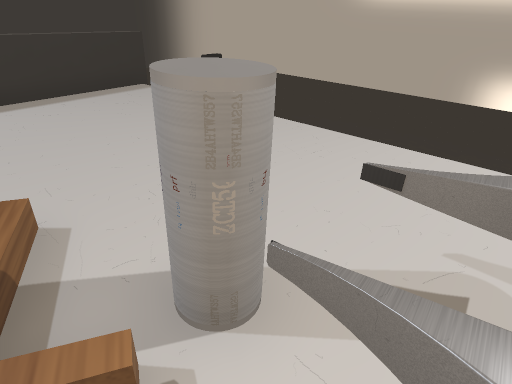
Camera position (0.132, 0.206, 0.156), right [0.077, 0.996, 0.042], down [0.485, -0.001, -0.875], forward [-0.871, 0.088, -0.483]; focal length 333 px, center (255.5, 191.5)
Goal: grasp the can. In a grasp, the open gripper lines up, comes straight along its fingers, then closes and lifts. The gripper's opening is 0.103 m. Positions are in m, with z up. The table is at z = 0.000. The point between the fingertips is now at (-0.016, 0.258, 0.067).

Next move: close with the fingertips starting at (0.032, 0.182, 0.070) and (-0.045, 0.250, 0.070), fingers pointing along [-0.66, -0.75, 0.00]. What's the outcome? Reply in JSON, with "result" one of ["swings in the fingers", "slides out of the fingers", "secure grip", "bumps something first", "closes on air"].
{"result": "slides out of the fingers"}
